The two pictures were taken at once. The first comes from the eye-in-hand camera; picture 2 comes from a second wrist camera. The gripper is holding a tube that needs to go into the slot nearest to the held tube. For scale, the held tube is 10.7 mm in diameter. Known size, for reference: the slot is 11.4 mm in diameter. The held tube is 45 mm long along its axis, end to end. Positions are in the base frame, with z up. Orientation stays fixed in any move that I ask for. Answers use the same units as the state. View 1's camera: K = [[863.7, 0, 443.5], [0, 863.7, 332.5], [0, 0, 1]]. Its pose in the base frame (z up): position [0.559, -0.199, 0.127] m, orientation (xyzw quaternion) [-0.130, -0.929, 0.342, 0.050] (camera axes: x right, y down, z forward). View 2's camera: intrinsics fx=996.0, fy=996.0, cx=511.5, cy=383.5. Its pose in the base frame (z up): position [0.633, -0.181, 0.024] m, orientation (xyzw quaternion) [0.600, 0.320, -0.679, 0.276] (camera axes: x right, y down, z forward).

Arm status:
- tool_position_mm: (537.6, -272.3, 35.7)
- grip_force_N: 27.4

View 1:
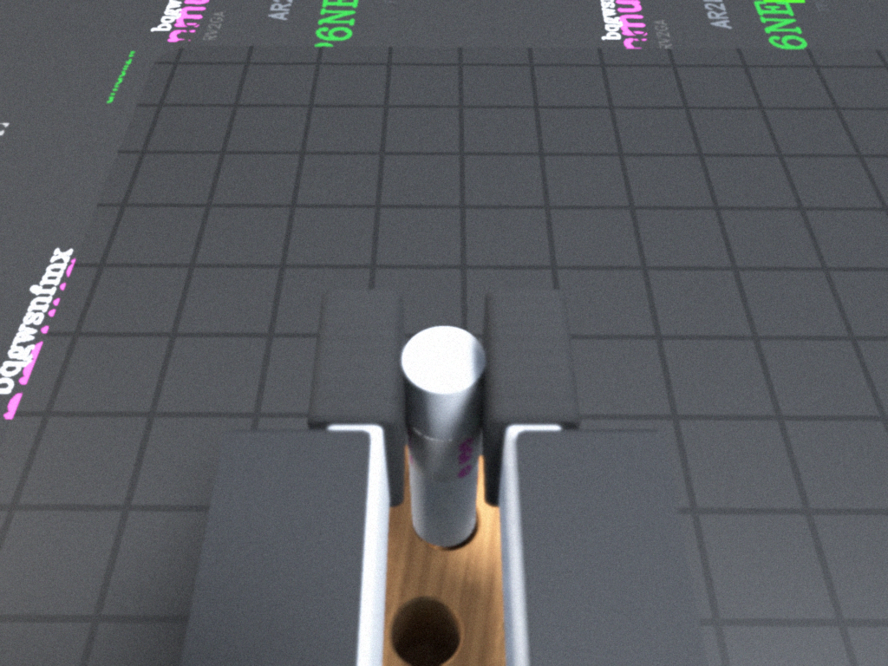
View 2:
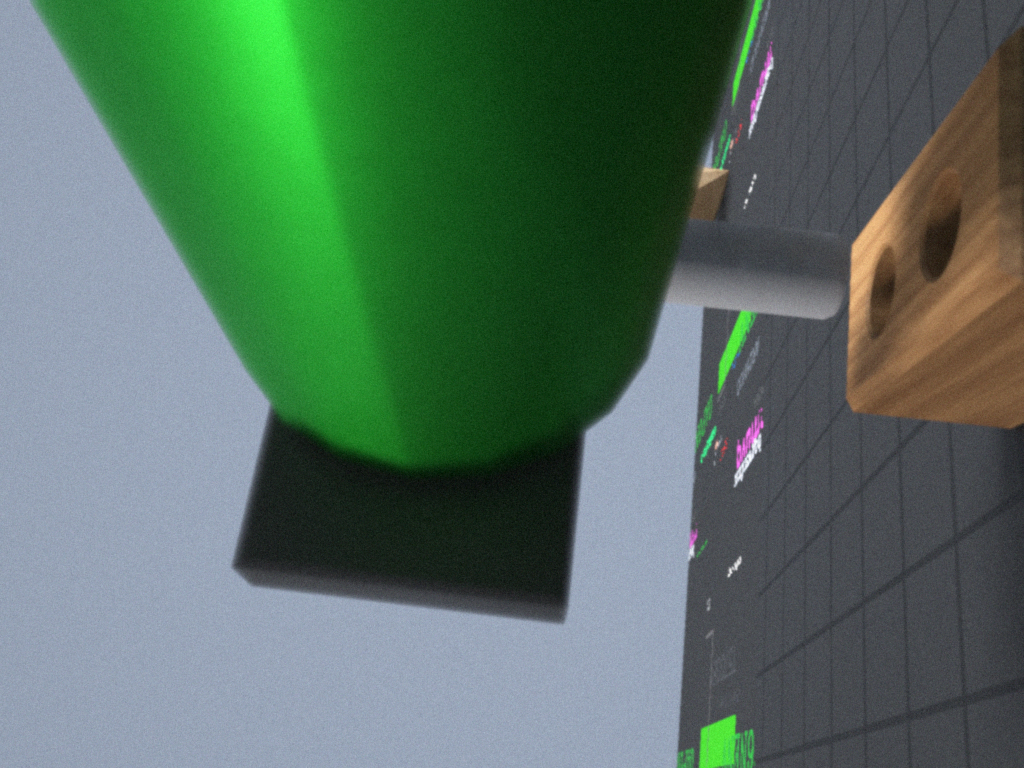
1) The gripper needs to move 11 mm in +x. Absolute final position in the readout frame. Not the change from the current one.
(548.6, -272.3, 35.7)
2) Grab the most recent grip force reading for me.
27.4 N
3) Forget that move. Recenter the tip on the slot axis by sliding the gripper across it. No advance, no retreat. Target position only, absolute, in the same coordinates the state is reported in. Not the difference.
(536.1, -275.2, 35.7)
